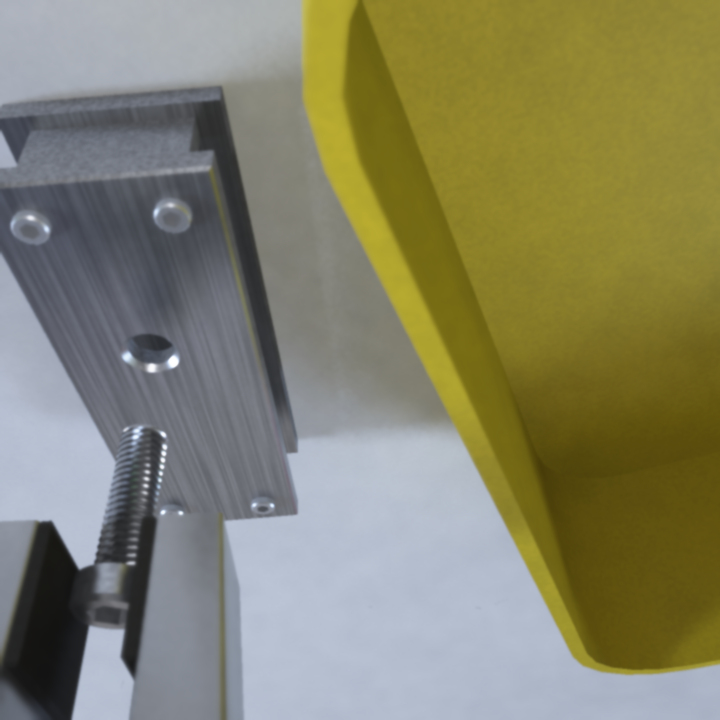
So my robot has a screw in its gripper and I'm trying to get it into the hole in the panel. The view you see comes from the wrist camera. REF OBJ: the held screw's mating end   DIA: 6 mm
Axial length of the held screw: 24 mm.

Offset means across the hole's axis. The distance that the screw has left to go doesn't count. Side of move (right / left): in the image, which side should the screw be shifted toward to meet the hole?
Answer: Left
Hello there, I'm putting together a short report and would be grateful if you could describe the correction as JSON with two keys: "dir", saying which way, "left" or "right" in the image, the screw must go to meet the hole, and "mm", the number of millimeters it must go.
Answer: {"dir": "left", "mm": 1.0}
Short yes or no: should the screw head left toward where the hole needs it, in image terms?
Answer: Yes
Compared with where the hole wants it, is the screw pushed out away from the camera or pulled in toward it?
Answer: Pushed out
